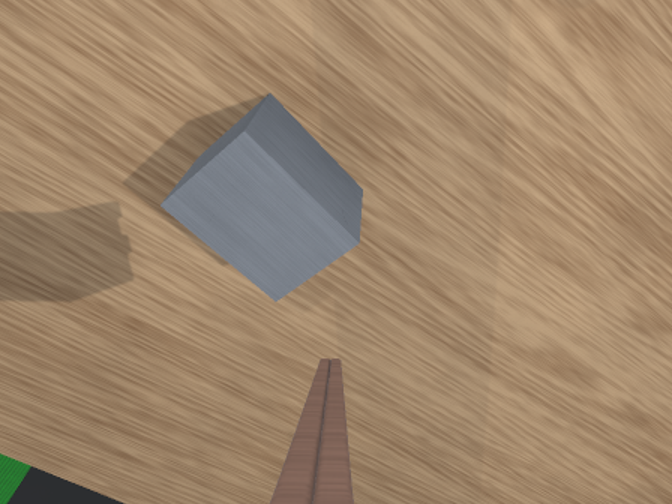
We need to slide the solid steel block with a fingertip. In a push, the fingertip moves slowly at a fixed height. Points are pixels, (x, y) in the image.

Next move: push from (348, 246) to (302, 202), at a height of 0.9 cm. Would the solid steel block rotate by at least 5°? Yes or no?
No
